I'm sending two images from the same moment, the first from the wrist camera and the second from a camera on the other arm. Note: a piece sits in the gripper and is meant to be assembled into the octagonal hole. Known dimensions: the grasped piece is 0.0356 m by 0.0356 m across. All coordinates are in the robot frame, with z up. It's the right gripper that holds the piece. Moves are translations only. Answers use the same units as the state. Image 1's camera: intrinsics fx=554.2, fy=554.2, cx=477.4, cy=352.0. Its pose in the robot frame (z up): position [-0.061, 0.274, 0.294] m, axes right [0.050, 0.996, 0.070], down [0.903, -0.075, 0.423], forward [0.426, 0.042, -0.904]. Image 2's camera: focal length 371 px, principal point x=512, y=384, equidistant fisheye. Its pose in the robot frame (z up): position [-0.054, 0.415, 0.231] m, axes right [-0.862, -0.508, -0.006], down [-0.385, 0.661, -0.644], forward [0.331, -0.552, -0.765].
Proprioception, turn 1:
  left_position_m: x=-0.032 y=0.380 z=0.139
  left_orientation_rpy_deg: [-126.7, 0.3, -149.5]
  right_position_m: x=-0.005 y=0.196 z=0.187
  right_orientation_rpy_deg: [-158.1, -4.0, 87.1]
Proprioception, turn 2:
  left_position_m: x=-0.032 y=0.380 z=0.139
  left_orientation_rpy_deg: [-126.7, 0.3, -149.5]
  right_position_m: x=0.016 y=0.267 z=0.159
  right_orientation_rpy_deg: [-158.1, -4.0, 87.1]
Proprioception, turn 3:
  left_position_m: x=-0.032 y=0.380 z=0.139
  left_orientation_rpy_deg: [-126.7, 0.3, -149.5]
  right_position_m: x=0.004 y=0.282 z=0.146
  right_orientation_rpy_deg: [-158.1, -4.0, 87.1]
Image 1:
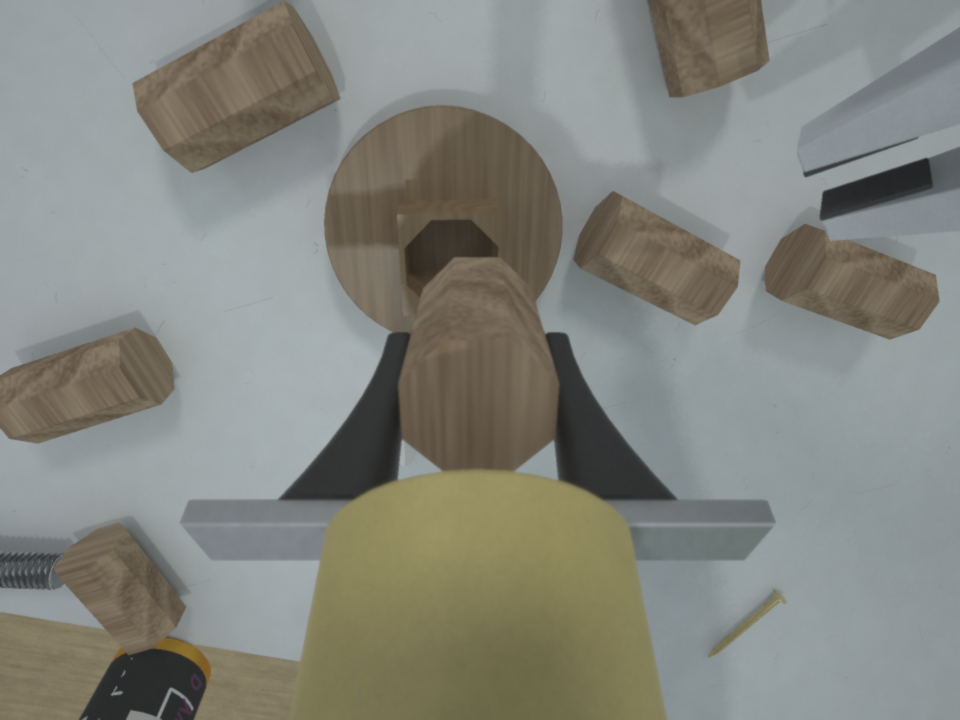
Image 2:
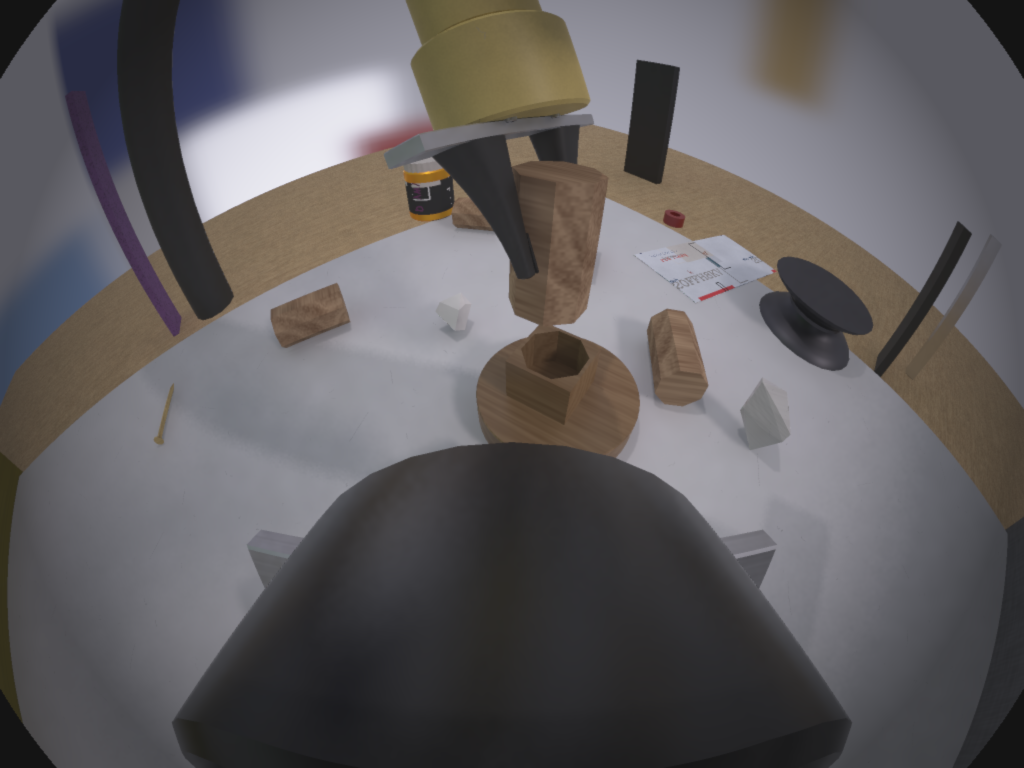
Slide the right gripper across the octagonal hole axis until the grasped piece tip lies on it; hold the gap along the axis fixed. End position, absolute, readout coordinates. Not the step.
x=0.000 y=0.275 z=0.146
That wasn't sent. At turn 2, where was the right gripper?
x=0.016 y=0.267 z=0.159
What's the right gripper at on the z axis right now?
0.146
